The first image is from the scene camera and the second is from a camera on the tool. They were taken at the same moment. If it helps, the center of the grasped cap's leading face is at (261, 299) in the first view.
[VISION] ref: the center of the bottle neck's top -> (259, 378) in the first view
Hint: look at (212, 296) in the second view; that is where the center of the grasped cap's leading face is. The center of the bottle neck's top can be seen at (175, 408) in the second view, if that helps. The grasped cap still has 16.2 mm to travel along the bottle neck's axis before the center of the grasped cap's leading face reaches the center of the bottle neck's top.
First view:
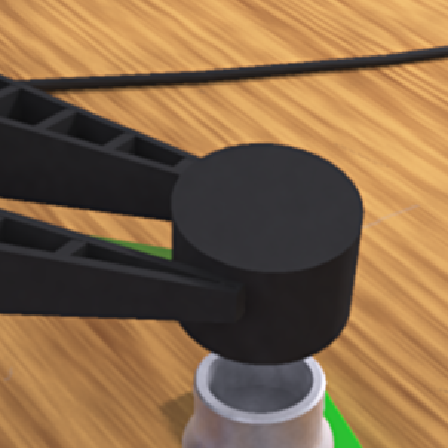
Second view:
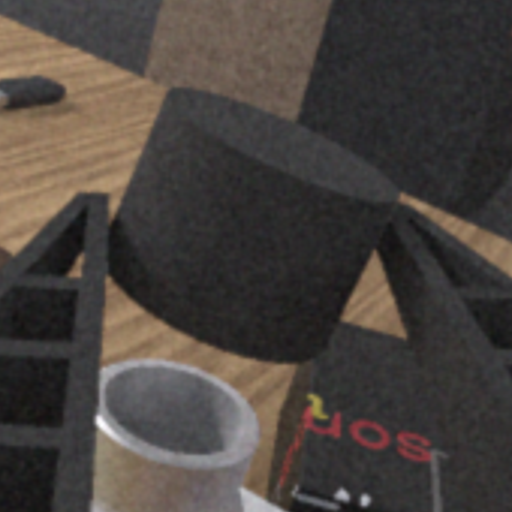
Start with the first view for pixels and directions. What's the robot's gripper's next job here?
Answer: Tilt the grasped cap's top 10° away from the viewer, pivoting on its leading end. Then guide it straight on.
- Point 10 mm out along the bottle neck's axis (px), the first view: (260, 330)
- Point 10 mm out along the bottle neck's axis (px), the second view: (197, 341)
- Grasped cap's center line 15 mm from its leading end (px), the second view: (266, 181)
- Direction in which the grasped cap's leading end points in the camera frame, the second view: [-0.36, 0.91, 0.23]
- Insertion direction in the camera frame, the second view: [-0.21, 0.93, 0.32]
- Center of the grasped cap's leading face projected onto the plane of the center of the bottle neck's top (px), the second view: (176, 407)
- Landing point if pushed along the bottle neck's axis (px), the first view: (260, 378)
